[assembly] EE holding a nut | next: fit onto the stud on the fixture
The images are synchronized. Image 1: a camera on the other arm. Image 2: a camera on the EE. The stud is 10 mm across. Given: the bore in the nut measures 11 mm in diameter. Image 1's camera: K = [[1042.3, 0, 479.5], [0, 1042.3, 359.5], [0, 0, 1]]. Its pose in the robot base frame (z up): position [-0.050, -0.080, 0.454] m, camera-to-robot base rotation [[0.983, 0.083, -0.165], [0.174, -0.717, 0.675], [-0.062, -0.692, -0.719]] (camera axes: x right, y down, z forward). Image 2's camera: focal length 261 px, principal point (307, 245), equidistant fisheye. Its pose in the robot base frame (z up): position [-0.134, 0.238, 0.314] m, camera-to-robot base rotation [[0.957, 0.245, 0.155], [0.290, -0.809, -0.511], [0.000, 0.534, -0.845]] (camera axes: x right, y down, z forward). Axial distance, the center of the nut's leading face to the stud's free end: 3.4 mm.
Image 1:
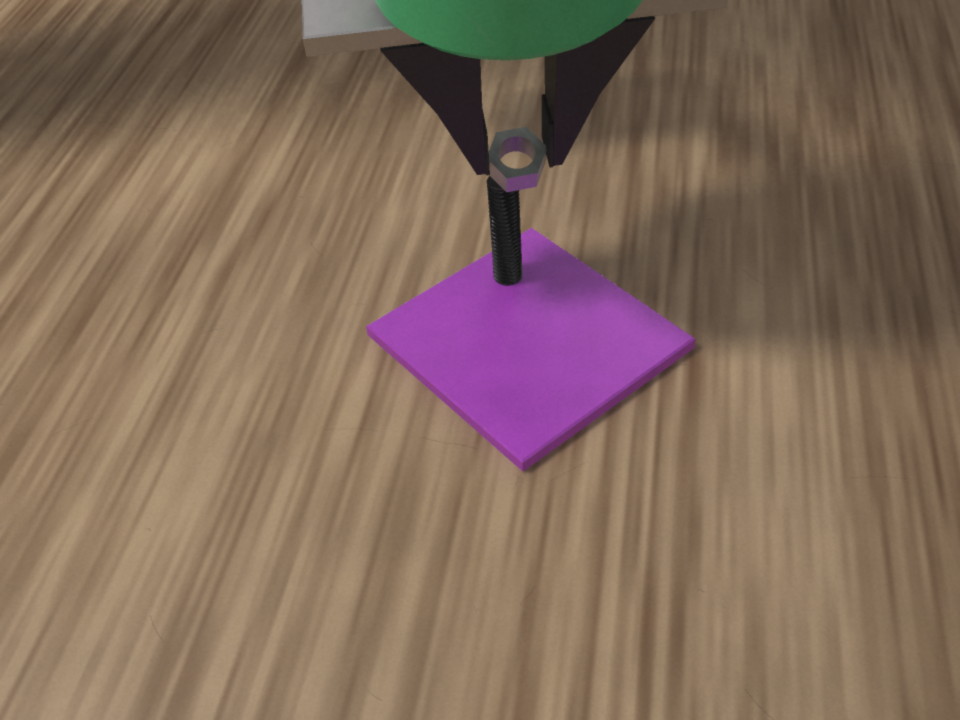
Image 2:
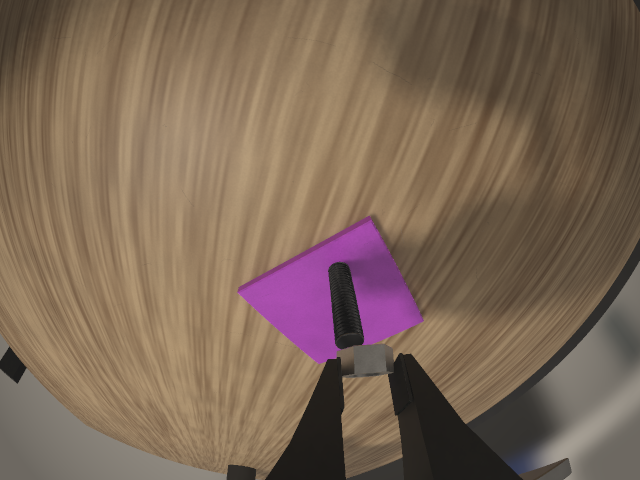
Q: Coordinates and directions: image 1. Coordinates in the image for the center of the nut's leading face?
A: (516, 167)
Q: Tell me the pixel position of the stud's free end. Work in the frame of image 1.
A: (502, 179)
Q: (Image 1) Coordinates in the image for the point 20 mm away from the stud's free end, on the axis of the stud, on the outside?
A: (499, 123)
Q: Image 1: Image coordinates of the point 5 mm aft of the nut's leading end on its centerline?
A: (516, 158)
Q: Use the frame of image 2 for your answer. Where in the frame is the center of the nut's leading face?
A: (364, 349)
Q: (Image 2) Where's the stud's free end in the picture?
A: (350, 342)
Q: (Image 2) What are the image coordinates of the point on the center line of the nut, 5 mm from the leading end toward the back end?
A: (365, 364)
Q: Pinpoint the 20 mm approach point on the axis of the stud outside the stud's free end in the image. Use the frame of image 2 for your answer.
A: (357, 397)
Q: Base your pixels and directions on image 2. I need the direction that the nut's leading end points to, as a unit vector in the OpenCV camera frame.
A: [0.00, -0.83, 0.55]
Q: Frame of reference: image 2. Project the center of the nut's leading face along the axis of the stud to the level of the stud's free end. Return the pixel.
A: (363, 341)
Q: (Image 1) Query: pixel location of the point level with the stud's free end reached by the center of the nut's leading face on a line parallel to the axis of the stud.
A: (516, 176)
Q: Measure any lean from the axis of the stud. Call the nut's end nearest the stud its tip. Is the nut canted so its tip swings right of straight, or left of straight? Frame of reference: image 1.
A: Left
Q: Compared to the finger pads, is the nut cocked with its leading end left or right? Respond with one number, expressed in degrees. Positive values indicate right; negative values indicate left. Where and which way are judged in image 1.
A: 0.2
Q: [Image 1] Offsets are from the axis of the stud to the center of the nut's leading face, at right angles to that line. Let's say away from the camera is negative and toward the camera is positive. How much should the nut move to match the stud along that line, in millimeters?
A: +1.1 mm
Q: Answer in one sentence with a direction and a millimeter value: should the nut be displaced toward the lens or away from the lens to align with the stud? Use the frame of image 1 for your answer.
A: It should be displaced 1.1 mm toward the lens.
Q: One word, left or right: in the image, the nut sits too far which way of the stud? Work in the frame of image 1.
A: right
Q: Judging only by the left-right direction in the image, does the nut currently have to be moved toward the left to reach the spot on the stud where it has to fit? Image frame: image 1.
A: Yes
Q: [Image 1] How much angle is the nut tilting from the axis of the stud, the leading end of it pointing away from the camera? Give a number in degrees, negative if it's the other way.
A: 24.1
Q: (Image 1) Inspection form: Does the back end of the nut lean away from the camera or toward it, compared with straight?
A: The back end leans 24.1° toward the camera.
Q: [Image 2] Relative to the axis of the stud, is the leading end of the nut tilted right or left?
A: right
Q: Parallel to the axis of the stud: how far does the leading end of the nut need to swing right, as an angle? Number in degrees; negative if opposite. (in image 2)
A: -5.5
